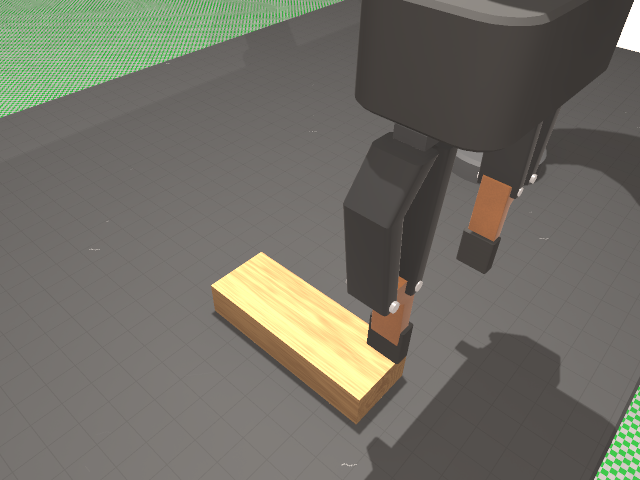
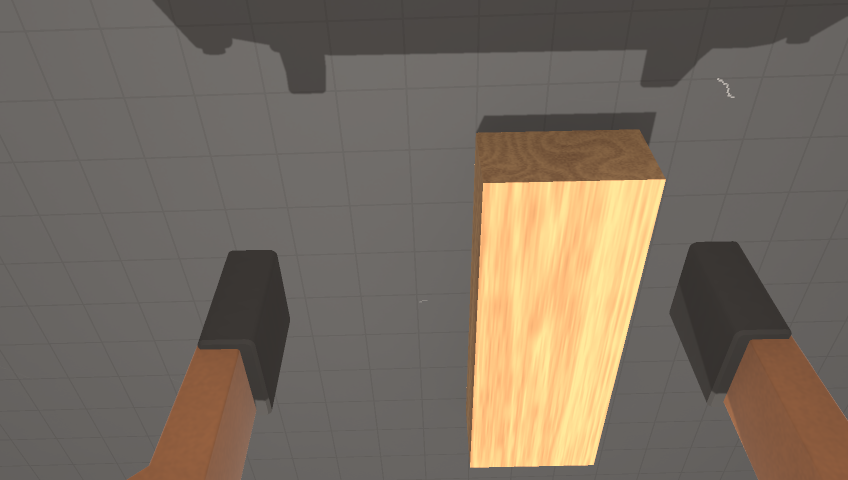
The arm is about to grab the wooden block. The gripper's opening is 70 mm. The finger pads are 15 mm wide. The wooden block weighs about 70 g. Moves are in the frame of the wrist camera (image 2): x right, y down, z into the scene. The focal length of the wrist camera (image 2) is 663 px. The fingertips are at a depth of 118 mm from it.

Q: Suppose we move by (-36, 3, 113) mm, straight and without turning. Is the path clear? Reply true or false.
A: false

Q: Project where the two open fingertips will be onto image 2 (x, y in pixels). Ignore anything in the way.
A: (250, 272) and (451, 268)

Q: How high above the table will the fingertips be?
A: -22 mm
